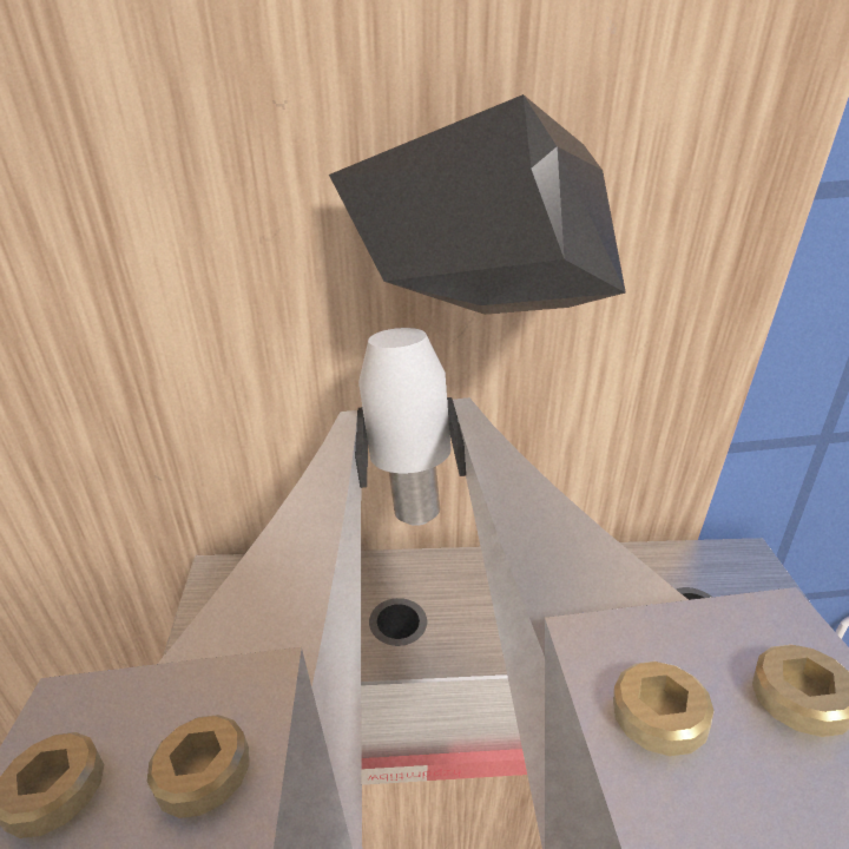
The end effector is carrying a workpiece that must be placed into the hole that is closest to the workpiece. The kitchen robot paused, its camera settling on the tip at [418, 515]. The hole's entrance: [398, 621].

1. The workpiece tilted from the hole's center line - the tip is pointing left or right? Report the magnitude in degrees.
Right, 7°
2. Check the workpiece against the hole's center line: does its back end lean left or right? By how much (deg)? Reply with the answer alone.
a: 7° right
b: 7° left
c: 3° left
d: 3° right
b
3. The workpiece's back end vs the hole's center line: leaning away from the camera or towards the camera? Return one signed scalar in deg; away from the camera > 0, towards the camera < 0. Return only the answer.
7
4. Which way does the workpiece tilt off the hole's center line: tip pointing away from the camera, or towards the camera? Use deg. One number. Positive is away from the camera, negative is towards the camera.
-7
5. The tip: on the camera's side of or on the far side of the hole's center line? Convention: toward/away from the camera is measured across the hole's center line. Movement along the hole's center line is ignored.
Far side
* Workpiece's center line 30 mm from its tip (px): [400, 368]
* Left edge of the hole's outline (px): [376, 620]
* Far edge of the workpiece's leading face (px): [418, 506]
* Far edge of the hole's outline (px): [398, 604]
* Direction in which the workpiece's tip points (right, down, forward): [0.09, 0.88, 0.46]
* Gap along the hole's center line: 27.6 mm
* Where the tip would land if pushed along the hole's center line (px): [414, 612]
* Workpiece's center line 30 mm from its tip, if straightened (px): [422, 377]
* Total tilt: 10°
